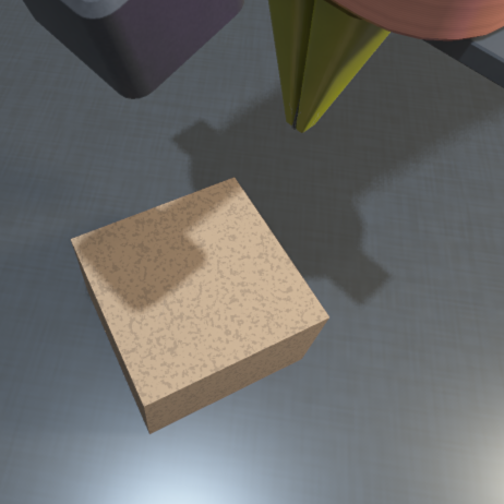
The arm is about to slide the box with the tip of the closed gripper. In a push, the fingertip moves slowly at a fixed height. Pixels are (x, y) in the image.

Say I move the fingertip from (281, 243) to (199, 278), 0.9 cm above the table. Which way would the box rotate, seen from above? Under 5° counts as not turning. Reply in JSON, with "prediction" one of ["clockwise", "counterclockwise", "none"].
{"prediction": "counterclockwise"}
